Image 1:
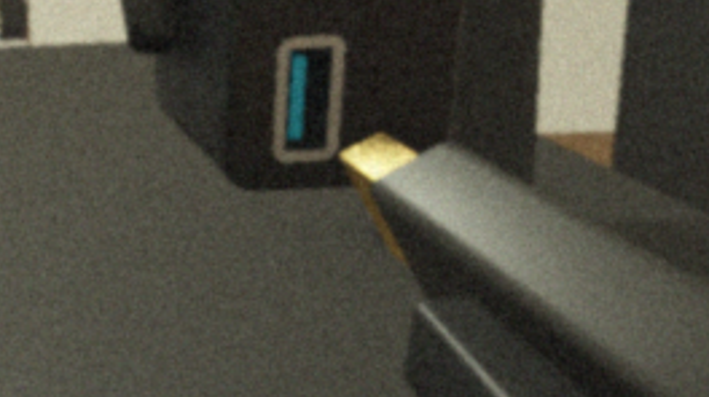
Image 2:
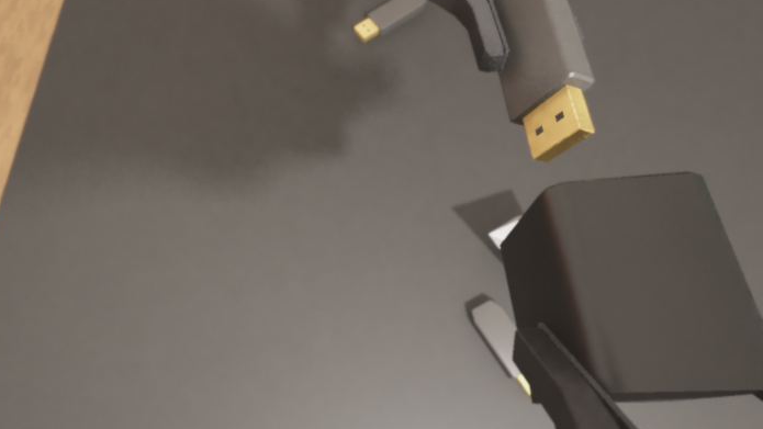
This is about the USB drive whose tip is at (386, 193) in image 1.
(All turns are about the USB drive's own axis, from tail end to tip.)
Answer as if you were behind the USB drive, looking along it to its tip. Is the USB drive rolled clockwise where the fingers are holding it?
no

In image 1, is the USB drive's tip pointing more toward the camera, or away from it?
away

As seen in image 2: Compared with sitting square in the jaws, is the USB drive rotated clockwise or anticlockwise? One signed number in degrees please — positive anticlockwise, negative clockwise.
-28

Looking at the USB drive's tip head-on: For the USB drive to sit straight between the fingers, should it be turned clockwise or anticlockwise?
anticlockwise

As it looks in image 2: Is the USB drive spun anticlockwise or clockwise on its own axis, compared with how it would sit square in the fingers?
clockwise
